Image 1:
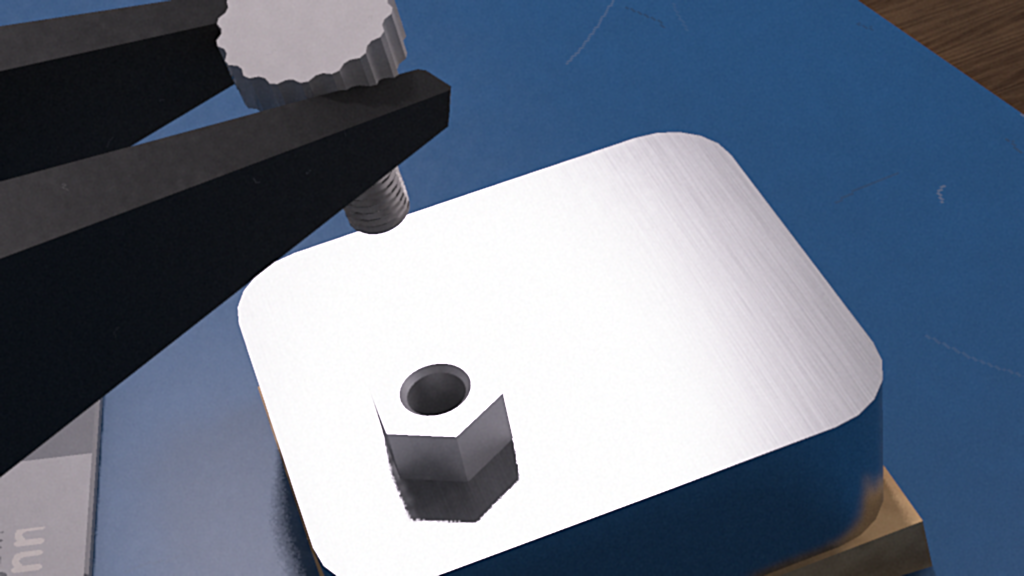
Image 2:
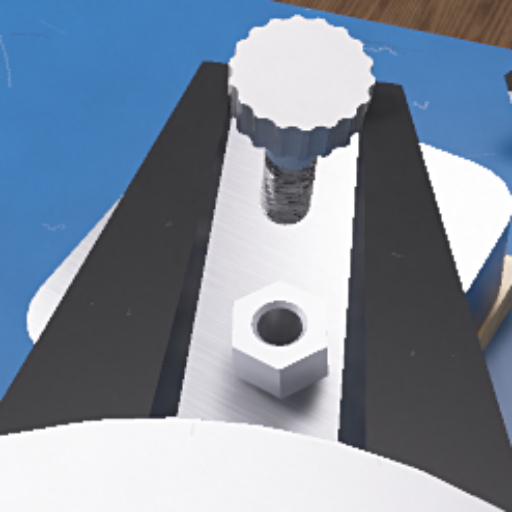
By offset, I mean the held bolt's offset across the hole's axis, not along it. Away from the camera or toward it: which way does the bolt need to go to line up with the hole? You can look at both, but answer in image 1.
away

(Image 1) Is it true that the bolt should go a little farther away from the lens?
Yes

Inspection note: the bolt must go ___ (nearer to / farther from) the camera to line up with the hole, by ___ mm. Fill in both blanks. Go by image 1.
Farther from, 3.8 mm

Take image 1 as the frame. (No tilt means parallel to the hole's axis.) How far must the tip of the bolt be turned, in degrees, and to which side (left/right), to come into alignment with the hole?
4 degrees, left

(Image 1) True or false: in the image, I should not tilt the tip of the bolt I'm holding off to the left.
False

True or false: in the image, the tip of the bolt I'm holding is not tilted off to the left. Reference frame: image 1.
True

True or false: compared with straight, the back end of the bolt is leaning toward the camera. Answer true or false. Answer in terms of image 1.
true

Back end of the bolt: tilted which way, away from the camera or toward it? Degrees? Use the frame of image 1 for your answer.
Toward the camera, 11°

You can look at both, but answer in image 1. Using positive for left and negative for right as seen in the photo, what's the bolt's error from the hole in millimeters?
+1.1 mm
